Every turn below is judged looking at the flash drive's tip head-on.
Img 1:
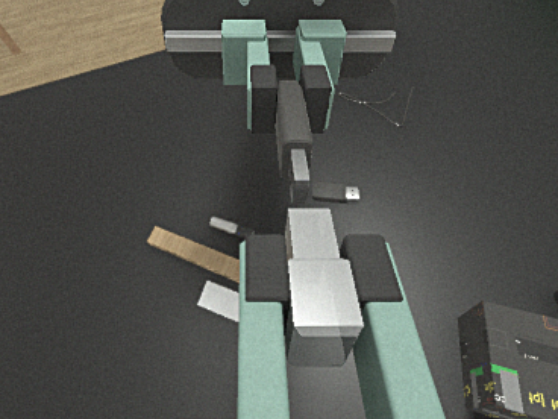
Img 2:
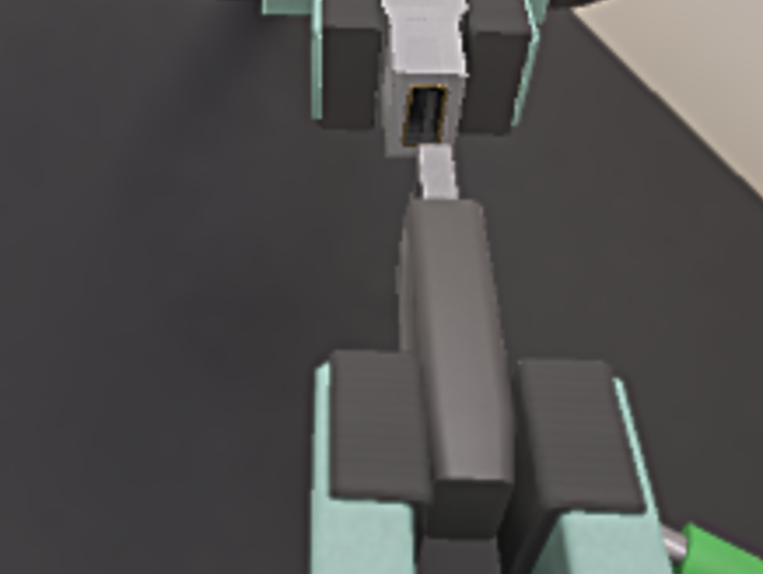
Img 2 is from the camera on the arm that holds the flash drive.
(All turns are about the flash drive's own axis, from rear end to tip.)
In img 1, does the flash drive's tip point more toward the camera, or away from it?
toward
